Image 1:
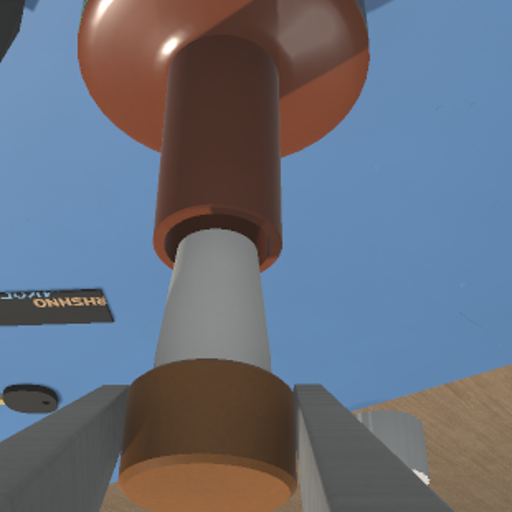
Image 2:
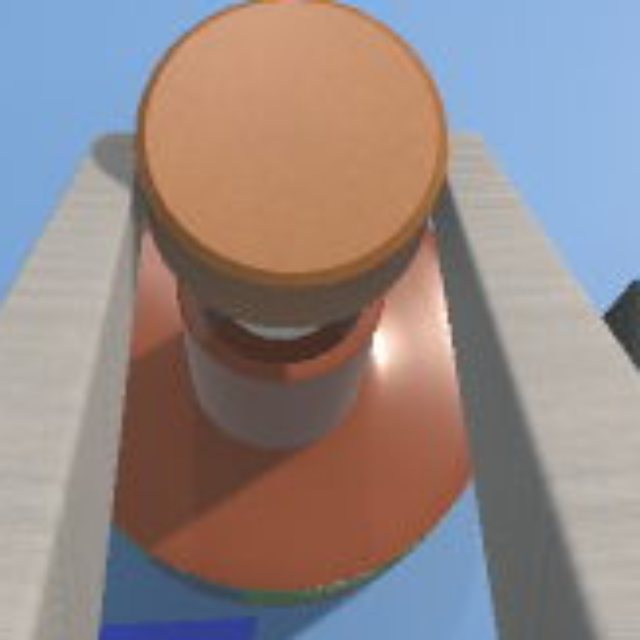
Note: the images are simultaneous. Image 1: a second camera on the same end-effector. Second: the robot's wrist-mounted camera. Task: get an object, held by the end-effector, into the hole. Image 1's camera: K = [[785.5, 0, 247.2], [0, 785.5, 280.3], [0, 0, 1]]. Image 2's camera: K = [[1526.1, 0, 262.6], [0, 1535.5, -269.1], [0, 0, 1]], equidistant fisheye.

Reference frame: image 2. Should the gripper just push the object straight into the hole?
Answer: Yes. It's lined up and straight, so guide it straight in.
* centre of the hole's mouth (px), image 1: (217, 247)
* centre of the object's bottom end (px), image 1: (217, 253)
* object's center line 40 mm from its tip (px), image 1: (208, 466)
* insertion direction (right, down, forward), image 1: [0.01, -0.83, 0.56]
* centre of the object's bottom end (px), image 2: (281, 276)
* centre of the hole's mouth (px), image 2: (281, 280)
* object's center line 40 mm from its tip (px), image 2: (290, 149)
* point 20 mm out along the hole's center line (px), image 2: (284, 225)
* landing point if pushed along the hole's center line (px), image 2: (281, 279)
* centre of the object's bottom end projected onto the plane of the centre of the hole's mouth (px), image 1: (217, 247)
